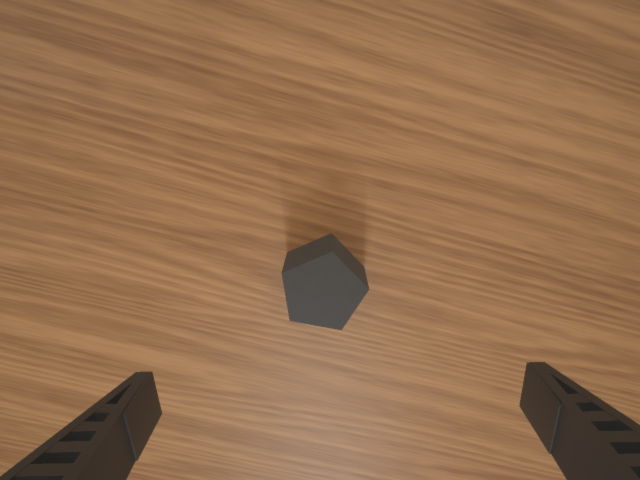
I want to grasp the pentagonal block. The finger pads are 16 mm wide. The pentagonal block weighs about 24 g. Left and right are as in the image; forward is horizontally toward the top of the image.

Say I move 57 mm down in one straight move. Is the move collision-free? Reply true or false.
true

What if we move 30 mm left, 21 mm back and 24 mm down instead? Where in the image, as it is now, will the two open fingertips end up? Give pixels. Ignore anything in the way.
(112, 389) and (399, 382)

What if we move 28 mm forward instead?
(143, 312) and (541, 300)

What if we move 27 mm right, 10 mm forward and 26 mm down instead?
(258, 318) and (569, 309)

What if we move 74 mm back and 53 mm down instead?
(223, 434) and (443, 430)
